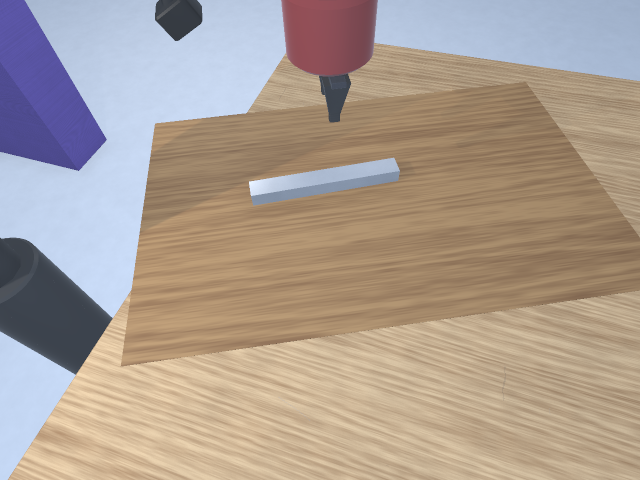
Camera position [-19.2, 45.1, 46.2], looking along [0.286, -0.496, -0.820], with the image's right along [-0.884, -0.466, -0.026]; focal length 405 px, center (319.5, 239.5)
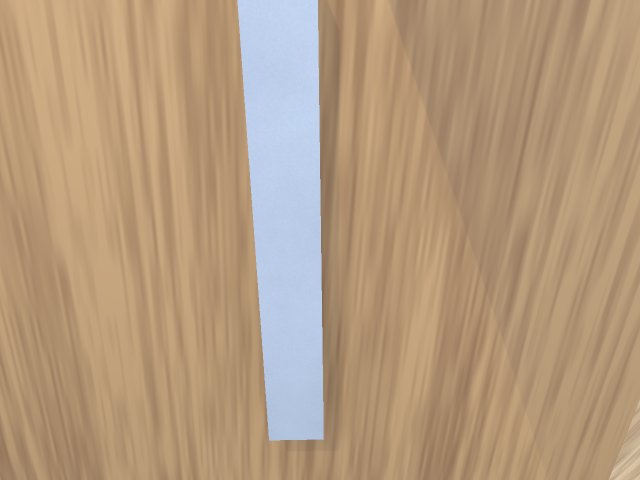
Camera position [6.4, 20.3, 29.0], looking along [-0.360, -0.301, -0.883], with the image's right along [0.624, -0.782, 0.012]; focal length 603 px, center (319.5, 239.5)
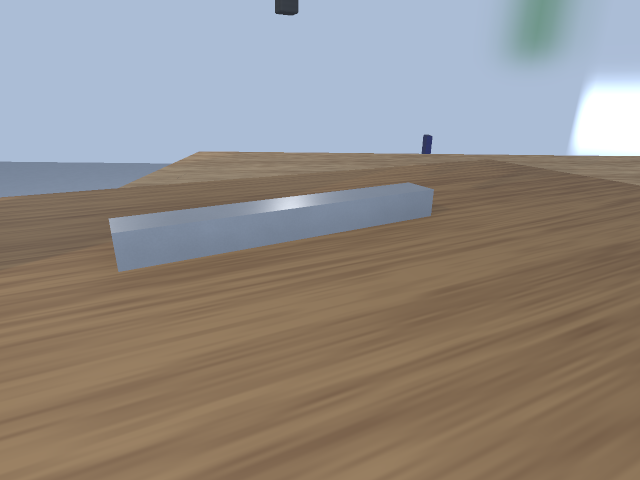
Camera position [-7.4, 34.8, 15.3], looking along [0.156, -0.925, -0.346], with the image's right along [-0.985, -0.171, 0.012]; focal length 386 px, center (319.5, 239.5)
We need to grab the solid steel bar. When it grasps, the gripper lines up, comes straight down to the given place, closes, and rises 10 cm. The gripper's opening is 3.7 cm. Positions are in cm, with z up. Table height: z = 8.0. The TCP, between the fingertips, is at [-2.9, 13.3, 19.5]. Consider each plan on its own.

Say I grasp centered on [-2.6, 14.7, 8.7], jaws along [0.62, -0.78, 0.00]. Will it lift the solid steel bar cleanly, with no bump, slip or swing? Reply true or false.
true

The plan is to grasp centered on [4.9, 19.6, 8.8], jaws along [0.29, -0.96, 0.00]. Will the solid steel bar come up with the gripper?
No.

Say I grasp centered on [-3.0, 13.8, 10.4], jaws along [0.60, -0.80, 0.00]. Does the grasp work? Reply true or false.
false

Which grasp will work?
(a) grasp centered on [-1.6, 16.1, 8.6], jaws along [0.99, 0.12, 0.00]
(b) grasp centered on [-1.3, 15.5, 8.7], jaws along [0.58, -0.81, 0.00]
(b)

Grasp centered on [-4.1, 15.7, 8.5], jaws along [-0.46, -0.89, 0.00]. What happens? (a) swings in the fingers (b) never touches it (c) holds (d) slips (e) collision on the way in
e

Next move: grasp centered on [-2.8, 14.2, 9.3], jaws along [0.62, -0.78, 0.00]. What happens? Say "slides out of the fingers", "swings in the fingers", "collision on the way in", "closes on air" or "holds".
holds

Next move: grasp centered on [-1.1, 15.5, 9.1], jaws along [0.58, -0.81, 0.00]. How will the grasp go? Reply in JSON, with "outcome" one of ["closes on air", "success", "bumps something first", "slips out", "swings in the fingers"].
{"outcome": "success"}

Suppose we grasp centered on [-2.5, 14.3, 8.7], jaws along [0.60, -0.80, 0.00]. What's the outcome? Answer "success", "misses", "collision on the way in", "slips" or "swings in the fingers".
success

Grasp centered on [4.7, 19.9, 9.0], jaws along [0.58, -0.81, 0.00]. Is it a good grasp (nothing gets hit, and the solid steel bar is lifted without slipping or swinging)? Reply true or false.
false
